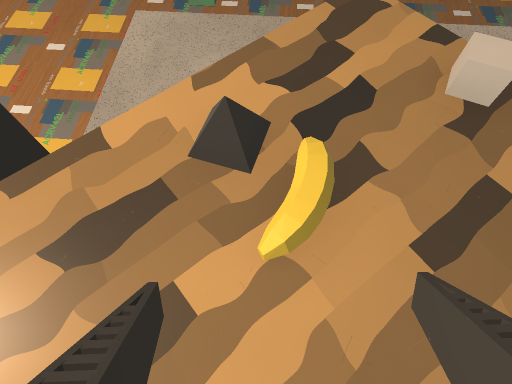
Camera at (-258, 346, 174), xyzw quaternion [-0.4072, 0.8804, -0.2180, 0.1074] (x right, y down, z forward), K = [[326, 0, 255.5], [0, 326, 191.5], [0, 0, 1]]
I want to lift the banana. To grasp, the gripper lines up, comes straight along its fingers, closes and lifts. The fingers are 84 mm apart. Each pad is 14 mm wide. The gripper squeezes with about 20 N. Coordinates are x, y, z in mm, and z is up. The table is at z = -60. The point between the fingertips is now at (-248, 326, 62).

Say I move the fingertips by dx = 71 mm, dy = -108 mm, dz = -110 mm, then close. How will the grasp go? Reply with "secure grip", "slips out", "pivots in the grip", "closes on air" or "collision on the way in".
secure grip
